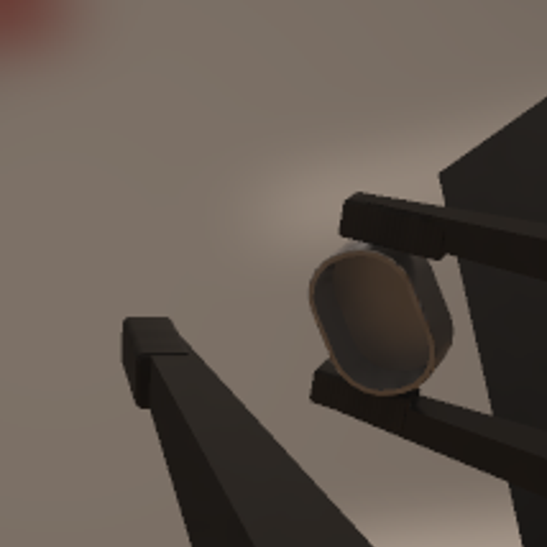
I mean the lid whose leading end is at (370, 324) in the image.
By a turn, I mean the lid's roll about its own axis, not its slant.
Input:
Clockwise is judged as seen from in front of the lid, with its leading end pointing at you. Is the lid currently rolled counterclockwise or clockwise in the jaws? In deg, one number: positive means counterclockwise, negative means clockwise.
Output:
32
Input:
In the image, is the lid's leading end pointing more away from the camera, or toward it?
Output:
toward
